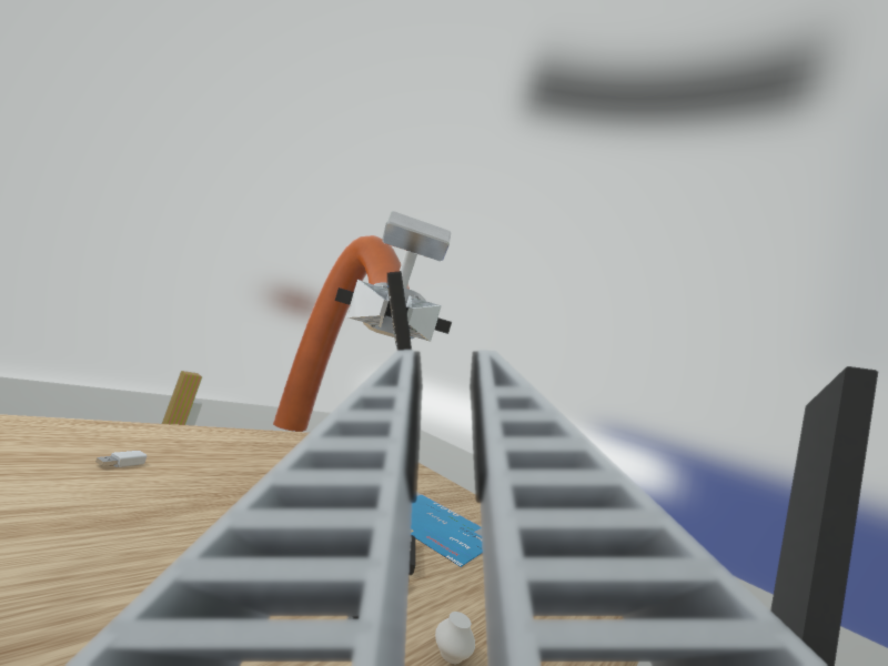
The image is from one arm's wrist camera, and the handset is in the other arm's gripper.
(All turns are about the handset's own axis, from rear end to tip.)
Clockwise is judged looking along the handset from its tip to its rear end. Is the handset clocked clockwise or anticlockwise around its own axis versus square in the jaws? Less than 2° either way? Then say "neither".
Anticlockwise
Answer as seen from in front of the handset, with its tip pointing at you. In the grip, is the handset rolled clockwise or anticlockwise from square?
Anticlockwise
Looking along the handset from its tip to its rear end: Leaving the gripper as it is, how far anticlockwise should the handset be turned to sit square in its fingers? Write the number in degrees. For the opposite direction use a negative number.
-24
